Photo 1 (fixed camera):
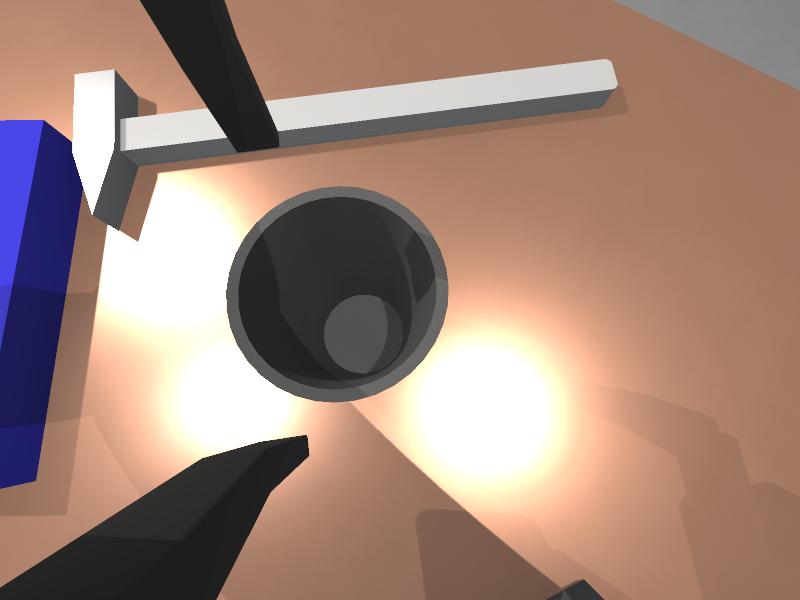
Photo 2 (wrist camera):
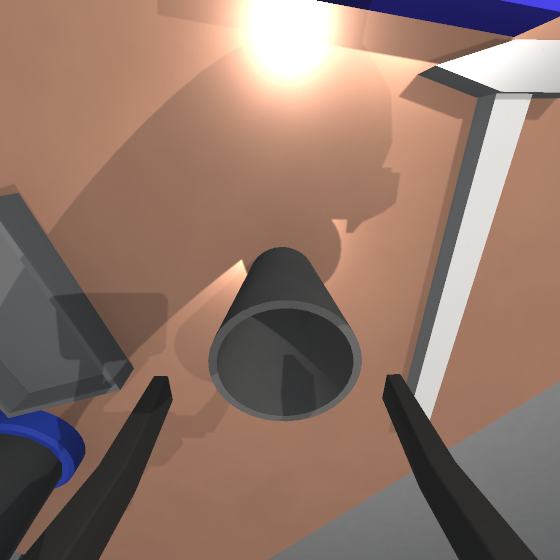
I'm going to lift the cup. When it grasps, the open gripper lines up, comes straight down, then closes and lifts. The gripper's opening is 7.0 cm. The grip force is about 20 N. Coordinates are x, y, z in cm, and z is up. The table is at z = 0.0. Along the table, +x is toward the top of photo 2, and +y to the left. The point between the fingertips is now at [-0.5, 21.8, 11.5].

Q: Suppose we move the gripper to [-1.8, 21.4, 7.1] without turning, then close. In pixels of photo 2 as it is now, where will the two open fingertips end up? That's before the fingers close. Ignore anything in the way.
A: [213, 339] and [357, 338]

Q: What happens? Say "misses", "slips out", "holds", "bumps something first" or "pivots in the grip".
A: holds
